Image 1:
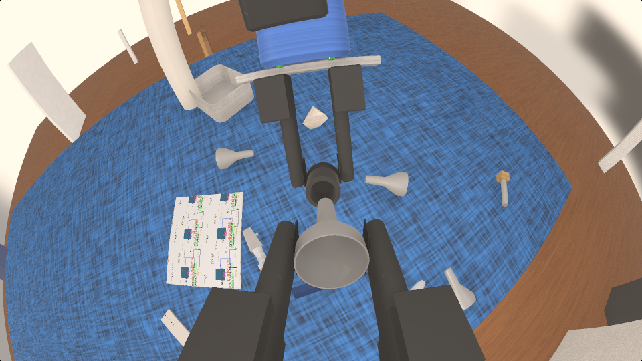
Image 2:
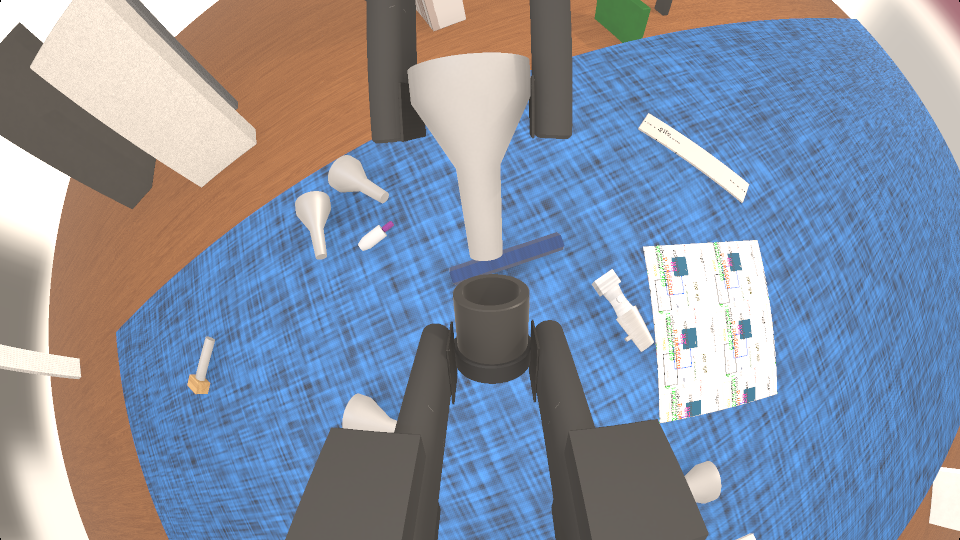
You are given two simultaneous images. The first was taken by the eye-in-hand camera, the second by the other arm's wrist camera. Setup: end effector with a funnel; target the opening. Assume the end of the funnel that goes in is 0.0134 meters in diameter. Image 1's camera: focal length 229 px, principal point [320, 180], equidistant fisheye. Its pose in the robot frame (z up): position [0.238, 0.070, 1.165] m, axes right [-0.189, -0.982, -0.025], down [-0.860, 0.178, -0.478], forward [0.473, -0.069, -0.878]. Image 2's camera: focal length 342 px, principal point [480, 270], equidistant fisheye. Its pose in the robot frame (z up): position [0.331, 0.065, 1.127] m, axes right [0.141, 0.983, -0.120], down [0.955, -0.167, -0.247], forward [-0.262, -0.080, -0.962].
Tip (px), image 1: [325, 204]
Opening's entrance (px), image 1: [323, 193]
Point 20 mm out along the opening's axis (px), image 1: [322, 206]
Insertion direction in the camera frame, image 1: [0.01, -0.37, 0.93]
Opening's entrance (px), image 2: [491, 290]
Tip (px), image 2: [486, 254]
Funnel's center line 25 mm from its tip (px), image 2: [479, 178]
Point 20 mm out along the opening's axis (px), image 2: [489, 233]
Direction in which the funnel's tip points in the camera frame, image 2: [0.09, 0.90, 0.42]
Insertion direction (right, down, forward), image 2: [0.04, 0.90, 0.43]
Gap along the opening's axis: 11.6 mm
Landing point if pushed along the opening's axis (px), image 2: [487, 285]
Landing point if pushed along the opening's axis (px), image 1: [325, 197]
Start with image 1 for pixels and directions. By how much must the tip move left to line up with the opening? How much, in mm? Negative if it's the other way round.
1.7
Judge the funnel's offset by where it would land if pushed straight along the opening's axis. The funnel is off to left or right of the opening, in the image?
Right
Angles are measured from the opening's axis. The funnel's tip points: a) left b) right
a
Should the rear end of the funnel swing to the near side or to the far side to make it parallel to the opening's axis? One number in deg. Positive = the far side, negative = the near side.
0
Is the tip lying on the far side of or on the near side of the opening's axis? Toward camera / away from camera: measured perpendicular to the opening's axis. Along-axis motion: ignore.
Far side
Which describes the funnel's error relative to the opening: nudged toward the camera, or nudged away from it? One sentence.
It's nudged away from the camera.
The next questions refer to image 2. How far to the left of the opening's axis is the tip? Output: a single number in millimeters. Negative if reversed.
1.3
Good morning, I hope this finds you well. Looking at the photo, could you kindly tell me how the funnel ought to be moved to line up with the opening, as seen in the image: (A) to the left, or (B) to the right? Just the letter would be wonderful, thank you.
B
